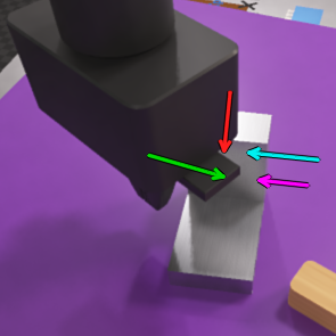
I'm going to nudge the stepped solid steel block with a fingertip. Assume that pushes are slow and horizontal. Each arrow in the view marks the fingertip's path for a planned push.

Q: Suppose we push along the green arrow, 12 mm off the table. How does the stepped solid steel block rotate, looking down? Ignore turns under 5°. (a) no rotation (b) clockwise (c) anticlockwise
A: b
